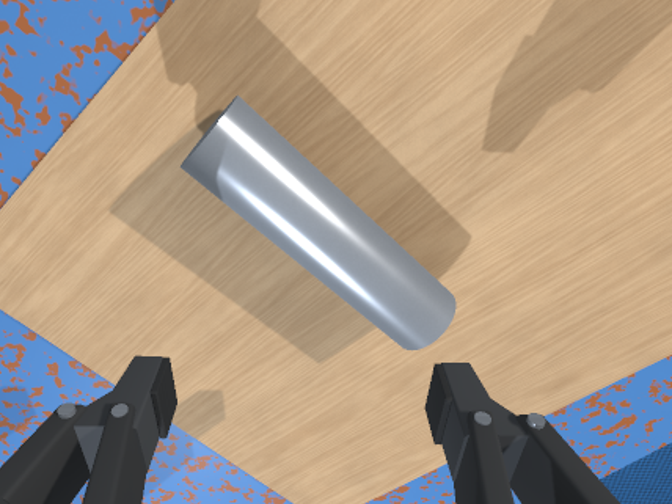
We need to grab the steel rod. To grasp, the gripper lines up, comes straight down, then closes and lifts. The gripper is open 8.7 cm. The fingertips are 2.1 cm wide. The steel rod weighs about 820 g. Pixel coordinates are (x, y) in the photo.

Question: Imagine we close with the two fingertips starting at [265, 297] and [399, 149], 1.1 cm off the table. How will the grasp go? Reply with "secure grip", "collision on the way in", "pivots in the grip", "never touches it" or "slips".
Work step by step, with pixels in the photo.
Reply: Way in: clear.
The fingers overlap it by 2.2 cm from their tips.
Width at the pads: 3.4 cm
Once gripped, the pads press on it about 5° from head-on.
Weight: about 820 g
Center of mass: [328, 235], 0.1 cm horizontally from the middle of where it's gripped
The pads can hold that.
Answer: secure grip
